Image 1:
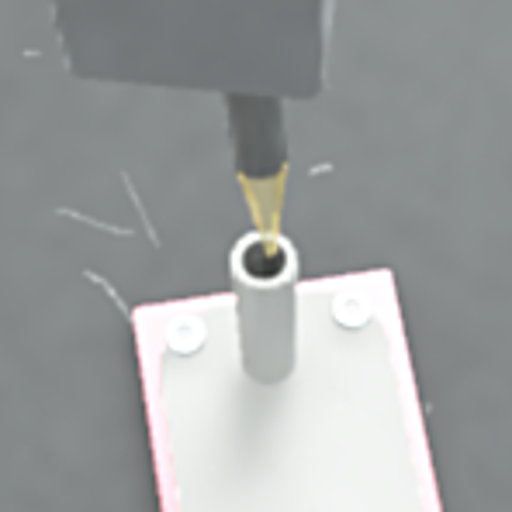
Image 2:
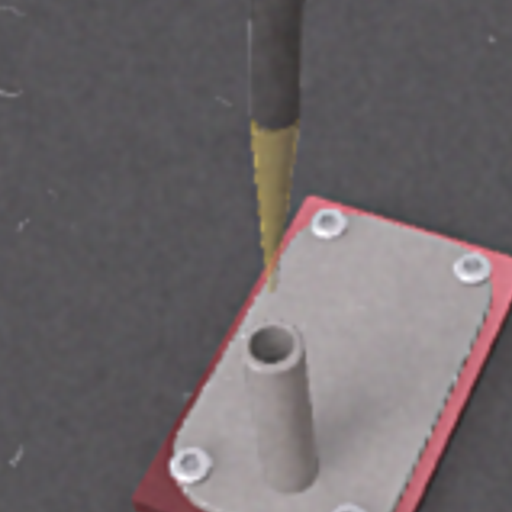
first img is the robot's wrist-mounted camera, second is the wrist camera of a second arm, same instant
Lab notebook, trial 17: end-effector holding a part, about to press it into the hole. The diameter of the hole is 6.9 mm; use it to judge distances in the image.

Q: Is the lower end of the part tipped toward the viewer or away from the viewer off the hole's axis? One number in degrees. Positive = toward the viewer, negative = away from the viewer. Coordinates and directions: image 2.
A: 5
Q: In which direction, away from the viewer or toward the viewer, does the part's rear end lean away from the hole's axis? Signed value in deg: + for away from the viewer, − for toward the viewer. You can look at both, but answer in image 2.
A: 5
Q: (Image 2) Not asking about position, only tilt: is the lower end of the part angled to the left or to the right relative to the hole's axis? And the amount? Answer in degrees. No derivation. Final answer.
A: left, 6 degrees
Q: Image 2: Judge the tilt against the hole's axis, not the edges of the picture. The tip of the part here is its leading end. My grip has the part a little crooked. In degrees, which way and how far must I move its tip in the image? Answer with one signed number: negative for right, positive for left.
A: -6°
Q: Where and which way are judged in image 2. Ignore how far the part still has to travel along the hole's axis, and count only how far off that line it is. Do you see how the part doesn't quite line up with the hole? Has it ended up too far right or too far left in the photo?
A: It's ended up too far right.
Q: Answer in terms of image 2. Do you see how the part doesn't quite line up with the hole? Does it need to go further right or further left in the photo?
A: It needs to go further left.
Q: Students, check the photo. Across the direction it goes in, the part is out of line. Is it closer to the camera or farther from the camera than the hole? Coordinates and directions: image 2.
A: Farther
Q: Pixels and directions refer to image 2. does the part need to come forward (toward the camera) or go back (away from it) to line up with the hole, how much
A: forward, 3.2 mm
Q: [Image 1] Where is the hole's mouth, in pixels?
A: (263, 259)
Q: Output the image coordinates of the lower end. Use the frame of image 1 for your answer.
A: (271, 251)
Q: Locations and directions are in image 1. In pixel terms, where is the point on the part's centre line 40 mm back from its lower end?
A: (257, 128)
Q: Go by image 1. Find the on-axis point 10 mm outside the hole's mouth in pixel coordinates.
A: (262, 226)
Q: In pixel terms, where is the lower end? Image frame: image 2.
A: (272, 290)
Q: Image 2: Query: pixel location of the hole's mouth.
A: (271, 344)
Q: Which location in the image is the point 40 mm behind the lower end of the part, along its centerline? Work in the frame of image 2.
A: (276, 71)
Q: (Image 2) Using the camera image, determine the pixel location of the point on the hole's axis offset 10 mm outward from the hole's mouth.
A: (265, 303)
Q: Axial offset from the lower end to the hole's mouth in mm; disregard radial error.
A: 8.6 mm
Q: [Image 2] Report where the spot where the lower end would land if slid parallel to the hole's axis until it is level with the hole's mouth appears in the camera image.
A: (277, 326)
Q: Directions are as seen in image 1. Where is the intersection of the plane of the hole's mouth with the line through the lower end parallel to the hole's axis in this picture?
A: (272, 279)
